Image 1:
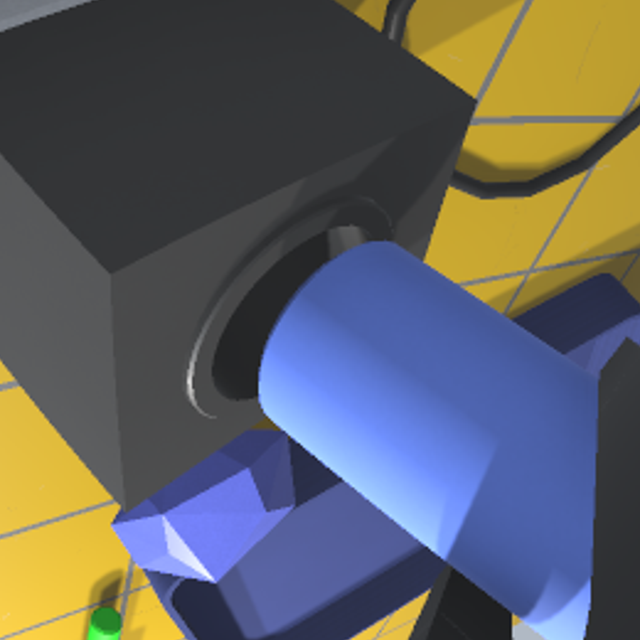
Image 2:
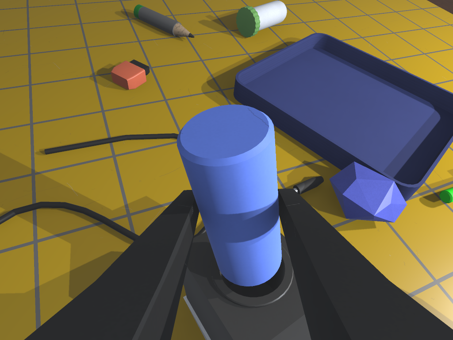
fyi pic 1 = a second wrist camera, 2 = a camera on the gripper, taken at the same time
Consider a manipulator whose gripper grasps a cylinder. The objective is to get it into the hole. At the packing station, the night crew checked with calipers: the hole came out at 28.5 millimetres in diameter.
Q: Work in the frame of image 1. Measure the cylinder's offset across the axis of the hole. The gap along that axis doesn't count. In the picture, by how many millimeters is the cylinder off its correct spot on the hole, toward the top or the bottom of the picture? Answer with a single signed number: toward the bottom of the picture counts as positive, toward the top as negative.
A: -1.7 mm
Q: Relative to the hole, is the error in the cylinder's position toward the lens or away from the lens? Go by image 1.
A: Away from the lens
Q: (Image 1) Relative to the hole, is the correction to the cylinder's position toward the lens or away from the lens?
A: Toward the lens
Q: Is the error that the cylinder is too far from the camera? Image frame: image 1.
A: Yes
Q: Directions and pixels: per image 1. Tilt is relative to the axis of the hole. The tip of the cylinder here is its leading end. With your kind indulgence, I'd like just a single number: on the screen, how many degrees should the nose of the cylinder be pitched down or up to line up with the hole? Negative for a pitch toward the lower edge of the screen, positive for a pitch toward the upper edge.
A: +5°
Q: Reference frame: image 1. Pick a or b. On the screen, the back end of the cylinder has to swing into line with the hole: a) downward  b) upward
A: a
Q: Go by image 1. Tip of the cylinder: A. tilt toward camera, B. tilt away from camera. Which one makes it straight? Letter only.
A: A
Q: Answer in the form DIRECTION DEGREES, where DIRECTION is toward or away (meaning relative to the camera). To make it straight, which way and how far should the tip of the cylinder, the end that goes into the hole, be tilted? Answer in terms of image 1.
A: toward 6
